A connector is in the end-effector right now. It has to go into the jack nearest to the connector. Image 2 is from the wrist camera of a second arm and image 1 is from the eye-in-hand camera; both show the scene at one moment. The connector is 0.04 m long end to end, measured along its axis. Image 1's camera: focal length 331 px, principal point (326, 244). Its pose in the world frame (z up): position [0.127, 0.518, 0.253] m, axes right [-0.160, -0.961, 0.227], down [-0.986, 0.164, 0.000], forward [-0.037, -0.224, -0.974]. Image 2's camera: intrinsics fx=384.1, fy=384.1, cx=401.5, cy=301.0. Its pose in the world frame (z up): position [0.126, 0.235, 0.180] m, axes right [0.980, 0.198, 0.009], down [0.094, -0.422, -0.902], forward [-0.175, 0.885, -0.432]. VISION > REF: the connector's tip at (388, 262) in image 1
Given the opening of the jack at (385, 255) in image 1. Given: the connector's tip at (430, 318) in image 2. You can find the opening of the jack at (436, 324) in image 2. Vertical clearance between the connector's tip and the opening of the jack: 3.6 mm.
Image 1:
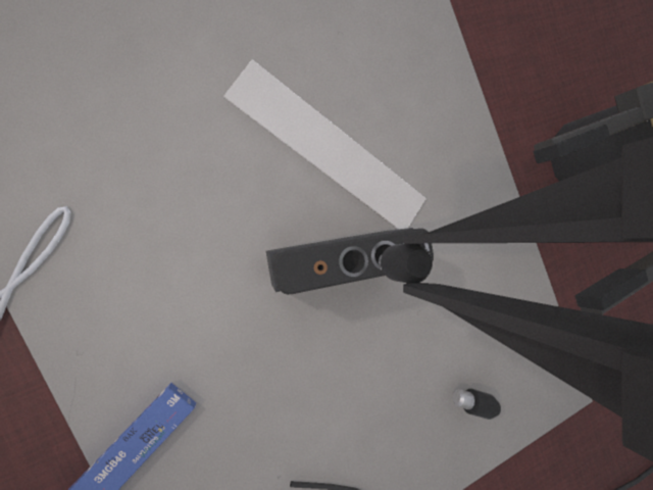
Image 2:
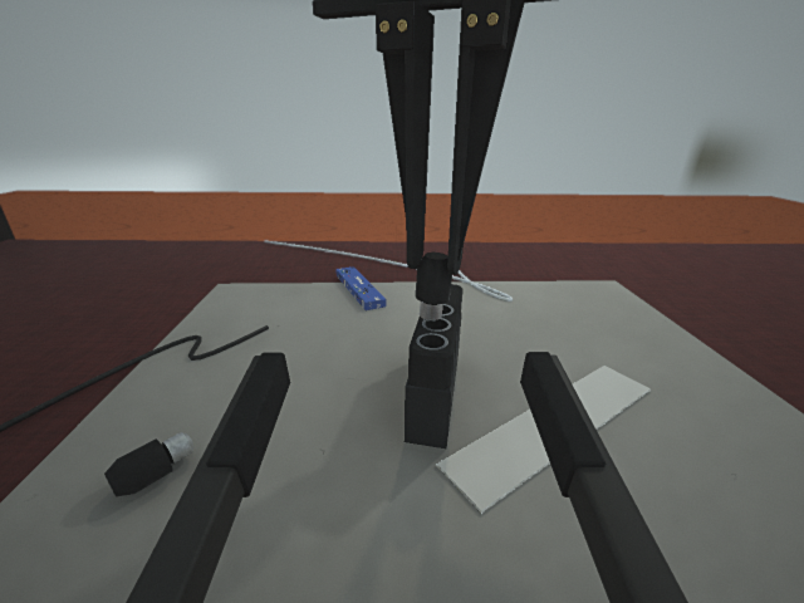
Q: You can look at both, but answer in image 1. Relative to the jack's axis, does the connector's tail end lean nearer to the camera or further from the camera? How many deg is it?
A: nearer, 2°
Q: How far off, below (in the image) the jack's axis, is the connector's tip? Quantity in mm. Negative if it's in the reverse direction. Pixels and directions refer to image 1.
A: 4.0
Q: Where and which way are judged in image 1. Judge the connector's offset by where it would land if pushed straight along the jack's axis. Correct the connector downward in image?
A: No
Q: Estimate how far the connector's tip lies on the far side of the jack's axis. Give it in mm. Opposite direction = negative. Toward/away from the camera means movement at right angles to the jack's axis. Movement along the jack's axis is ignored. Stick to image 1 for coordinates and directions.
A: 0.8
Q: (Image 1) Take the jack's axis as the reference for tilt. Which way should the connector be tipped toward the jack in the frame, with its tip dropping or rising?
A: rising
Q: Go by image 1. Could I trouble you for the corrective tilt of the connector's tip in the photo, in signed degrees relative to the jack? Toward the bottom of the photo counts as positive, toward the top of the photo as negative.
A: -2°
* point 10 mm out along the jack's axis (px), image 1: (392, 256)
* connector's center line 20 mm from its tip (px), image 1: (402, 263)
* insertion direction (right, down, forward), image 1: [-0.23, 0.00, 0.97]
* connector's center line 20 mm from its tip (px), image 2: (433, 287)
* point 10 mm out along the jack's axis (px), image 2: (437, 309)
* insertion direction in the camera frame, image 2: [-0.01, 0.90, 0.43]
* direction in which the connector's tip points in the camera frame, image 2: [-0.06, 0.91, 0.42]
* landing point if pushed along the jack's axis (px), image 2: (429, 323)
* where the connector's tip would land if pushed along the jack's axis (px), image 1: (386, 262)
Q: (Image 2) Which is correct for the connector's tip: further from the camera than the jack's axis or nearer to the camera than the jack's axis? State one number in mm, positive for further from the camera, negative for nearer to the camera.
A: 0.7
